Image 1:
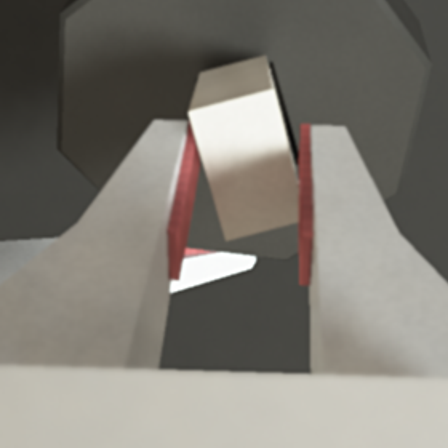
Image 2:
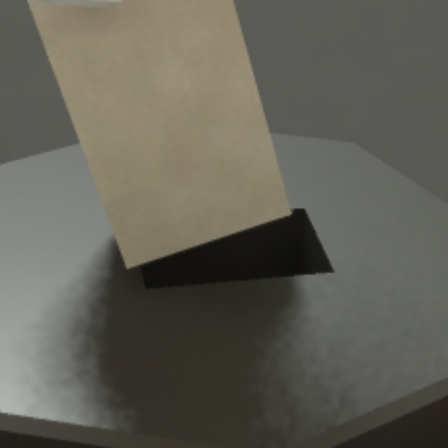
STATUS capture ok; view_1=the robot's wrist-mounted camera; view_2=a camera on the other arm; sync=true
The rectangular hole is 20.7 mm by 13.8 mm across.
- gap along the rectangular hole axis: 3 mm
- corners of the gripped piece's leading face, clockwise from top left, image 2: (117, 224), (270, 173), (291, 214), (126, 268)
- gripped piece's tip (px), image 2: (201, 219)
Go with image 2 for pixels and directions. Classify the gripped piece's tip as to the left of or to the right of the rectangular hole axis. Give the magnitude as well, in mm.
3 mm left
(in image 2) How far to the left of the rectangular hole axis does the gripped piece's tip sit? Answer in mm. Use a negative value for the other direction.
3
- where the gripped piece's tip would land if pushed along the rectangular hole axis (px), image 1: (247, 106)
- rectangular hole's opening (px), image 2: (229, 246)
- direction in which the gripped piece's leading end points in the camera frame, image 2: [0.26, 0.81, 0.53]
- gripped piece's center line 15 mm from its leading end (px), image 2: (160, 93)
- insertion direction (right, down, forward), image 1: [0.01, -0.50, 0.86]
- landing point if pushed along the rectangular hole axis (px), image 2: (201, 246)
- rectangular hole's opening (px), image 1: (250, 122)
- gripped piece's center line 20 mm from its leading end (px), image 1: (247, 140)
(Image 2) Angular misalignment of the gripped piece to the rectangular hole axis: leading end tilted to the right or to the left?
right
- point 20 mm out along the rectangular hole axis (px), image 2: (233, 79)
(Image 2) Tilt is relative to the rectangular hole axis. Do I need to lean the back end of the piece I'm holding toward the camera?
Yes.
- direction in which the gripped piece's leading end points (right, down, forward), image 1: [-0.05, -0.23, 0.97]
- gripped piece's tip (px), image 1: (247, 115)
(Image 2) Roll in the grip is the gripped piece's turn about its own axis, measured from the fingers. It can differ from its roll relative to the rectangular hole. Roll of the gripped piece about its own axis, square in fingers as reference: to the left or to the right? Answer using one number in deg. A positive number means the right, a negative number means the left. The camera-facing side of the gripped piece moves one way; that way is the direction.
16
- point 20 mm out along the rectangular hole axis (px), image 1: (244, 181)
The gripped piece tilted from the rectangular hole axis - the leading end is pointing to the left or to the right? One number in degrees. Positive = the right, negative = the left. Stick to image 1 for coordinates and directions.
-1
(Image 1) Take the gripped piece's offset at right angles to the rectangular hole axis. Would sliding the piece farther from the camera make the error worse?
No
